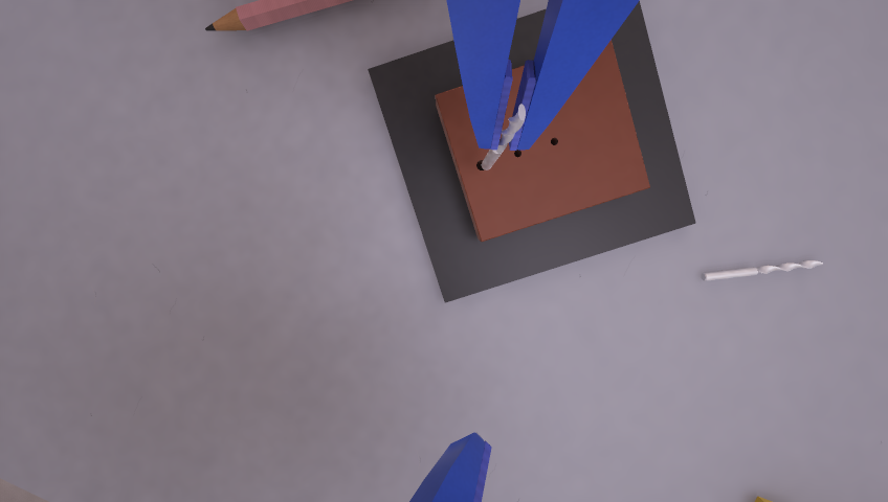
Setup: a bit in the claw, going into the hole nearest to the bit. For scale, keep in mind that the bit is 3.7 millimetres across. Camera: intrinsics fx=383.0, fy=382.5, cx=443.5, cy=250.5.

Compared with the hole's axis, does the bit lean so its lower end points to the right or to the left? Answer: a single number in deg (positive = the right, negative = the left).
-2
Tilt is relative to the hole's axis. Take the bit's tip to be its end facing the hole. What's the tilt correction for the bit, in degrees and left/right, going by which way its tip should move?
2° right
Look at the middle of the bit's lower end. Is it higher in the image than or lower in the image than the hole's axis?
Lower
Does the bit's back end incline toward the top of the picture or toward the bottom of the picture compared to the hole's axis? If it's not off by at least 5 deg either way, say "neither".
Up
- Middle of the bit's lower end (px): (486, 165)
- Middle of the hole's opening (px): (481, 165)
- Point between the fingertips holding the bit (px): (502, 141)
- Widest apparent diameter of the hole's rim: 11 px
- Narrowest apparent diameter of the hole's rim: 10 px
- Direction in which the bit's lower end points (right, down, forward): [-0.04, 0.01, 1.00]
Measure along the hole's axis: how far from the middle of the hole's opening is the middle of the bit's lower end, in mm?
Can't tell exactly when looking along the axis: roughly 6 to 22 mm. A look from the side would help.
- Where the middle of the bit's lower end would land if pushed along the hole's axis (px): (483, 168)
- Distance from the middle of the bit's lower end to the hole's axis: 1.4 mm
